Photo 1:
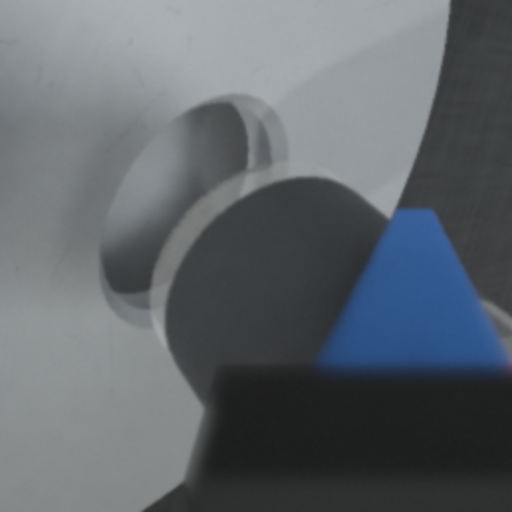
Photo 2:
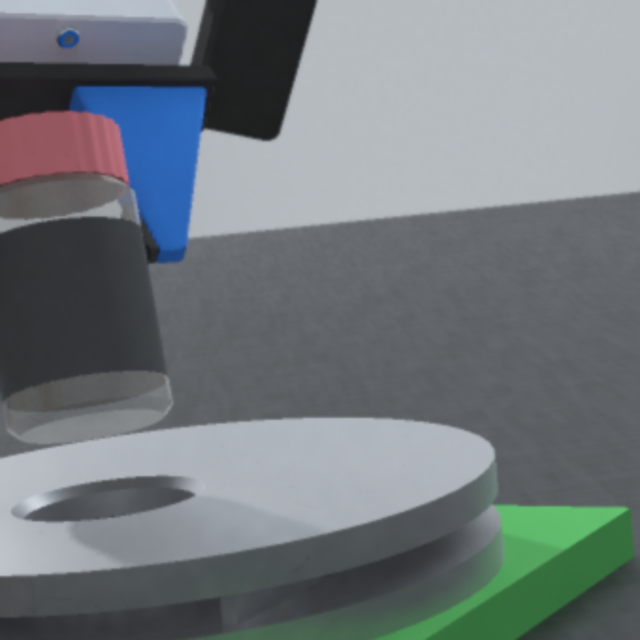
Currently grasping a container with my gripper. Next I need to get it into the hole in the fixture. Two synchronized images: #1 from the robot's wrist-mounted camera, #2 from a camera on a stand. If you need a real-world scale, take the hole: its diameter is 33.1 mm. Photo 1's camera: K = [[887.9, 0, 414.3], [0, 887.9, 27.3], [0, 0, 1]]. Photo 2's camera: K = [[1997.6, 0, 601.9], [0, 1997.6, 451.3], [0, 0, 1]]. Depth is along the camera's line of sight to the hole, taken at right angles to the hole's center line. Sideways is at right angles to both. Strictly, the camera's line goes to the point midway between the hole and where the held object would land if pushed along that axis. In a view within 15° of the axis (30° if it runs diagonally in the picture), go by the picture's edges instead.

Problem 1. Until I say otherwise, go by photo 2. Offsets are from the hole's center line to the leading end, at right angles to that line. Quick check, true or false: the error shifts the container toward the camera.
False
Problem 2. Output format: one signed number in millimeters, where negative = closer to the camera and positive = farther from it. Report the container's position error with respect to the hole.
3
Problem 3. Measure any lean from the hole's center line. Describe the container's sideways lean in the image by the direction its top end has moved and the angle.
Left, 2°
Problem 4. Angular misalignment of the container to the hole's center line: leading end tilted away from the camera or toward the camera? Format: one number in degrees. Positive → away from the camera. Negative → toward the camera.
-20
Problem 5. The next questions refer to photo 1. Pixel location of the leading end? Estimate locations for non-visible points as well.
(256, 260)
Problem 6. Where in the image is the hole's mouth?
(203, 210)
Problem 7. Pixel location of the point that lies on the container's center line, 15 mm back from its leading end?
(309, 318)
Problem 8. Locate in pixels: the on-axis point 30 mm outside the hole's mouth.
(360, 300)
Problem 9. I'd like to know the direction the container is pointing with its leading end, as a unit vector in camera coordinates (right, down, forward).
[-0.58, -0.29, 0.76]
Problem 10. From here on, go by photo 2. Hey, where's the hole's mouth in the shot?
(109, 497)
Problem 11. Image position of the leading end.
(92, 426)
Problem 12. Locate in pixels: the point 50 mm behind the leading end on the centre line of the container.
(49, 181)
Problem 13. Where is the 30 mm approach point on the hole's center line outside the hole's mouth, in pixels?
(87, 346)
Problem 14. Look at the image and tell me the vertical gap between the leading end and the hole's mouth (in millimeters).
14 mm
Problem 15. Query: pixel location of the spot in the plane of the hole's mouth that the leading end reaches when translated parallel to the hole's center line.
(102, 495)
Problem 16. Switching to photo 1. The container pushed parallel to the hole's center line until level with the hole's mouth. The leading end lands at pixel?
(188, 220)
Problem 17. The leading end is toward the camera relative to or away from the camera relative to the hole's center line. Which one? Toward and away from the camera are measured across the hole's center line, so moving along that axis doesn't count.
toward
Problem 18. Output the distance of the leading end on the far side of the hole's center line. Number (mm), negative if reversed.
-2
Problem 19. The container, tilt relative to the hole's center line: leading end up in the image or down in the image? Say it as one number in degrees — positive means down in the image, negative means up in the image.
-11
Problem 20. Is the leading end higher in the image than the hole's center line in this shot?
no
